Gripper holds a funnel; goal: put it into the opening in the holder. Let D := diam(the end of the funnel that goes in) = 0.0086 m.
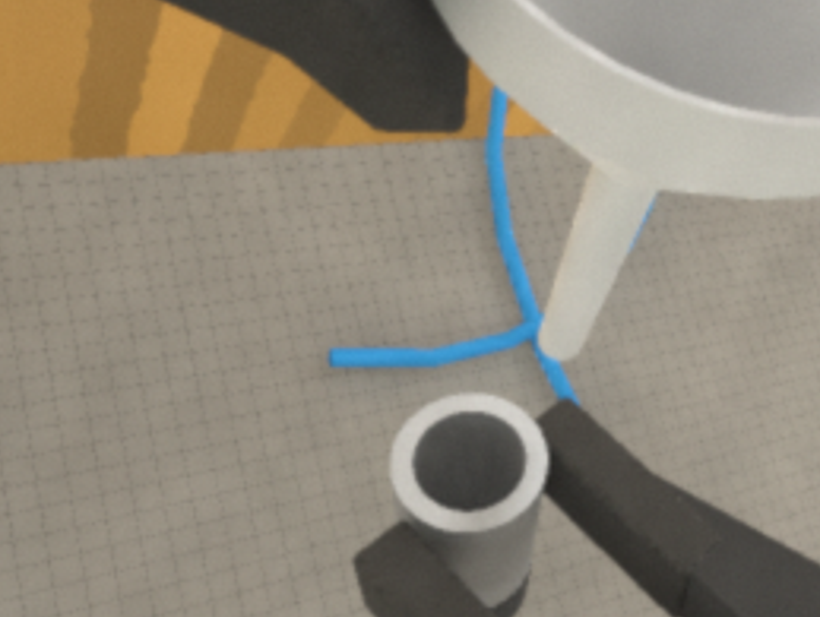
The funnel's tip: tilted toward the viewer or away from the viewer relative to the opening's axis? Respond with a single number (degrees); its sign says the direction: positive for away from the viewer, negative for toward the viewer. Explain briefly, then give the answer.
Tip at (560, 340)
50 mm back along its center line: (634, 153)
If it were straight, that would be at (594, 111)
The difference has a component of 33.7 px toward the viewer
At about 6.04 px/mm, that's 33.7 / 6.04 = 5.6 mm
Its rear end leans asin(5.6 / 50) = 6° that way, so its tip points away from the viewer
So: 6
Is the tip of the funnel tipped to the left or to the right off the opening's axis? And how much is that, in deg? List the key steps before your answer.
Tip at (560, 340)
50 mm back along its center line: (634, 153)
If it were straight, that would be at (594, 111)
The difference has a component of 42.2 px to the right
At about 8.45 px/mm, that's 42.2 / 8.45 = 5.0 mm
Its rear end leans asin(5.0 / 50) = 6° that way, so its tip points to the left
So: 6° left
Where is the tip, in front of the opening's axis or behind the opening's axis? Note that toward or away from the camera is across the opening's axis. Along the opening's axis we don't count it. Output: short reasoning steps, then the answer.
Tip at (560, 340), opening at (470, 459)
Gap along the axis ≈ 20.4 mm
Pushed straight in, it lands at (550, 405)
Its miss has a component of 59.0 px away from the viewer
Scale that way ≈ 5.41 px/mm
Offset = 59.0 / 5.41 = 10.9 mm
So: Behind
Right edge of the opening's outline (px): (526, 463)
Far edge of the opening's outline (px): (476, 410)
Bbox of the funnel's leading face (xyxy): [537, 320, 581, 360]
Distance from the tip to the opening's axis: 16.3 mm
